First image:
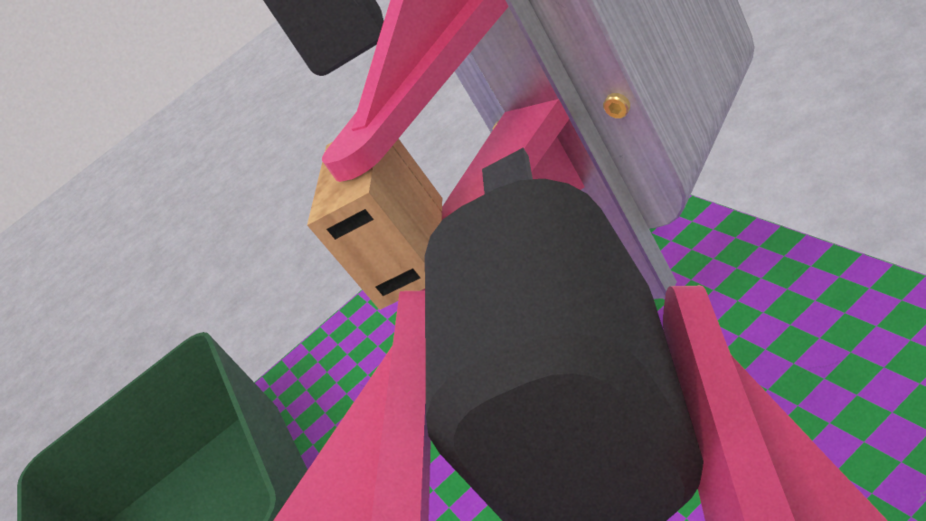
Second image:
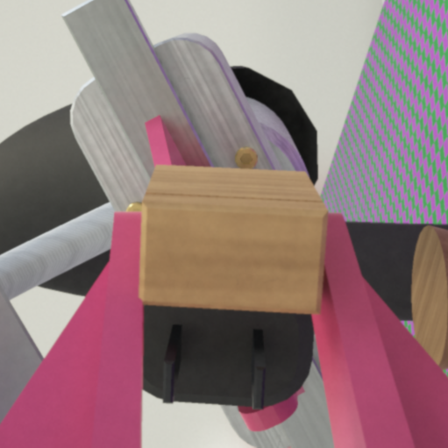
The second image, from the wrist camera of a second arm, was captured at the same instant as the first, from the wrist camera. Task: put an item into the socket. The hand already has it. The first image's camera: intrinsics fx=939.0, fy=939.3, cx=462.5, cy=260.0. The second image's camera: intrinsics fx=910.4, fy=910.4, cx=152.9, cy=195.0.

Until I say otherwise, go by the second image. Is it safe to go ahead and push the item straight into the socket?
Not yet. Move the item 2.5 mm right and 26.2 mm towards the camera. Then slide it straight in.
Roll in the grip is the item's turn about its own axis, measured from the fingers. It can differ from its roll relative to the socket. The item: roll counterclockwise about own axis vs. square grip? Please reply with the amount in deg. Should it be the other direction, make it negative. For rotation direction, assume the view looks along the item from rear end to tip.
+29.5
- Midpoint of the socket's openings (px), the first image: [374, 254]
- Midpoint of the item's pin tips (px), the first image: [527, 194]
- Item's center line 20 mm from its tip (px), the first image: [542, 286]
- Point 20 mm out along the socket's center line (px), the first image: [362, 343]
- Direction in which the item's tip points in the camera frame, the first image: [-0.04, -0.61, 0.79]
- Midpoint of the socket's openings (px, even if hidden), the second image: [228, 210]
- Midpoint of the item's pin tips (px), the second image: [213, 386]
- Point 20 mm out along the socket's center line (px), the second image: [226, 182]
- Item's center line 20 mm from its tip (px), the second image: [217, 340]
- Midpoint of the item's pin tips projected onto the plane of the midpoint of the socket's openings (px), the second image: [213, 401]
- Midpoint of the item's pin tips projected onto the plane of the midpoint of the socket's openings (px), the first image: [525, 174]
